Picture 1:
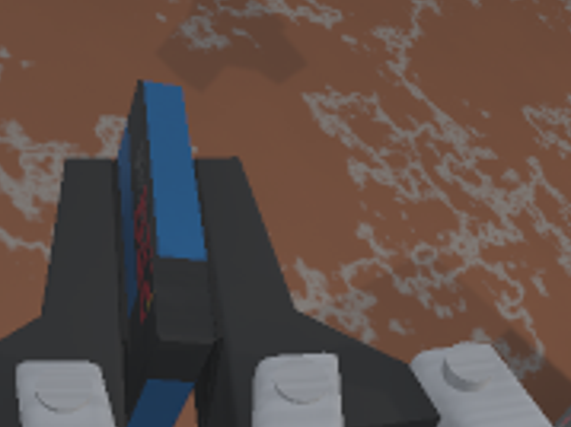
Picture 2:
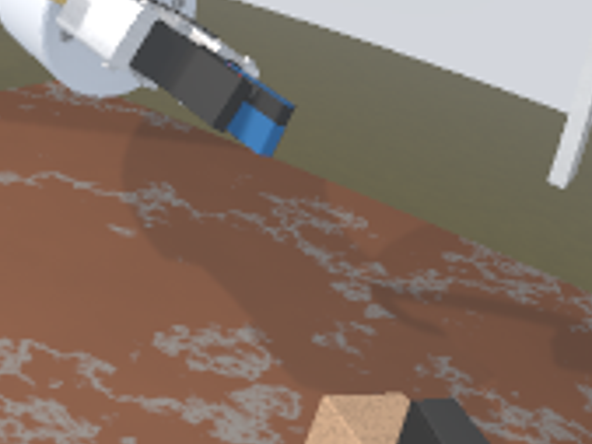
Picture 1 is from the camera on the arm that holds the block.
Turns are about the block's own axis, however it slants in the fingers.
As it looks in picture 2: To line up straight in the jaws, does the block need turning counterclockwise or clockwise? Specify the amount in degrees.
9.9° clockwise
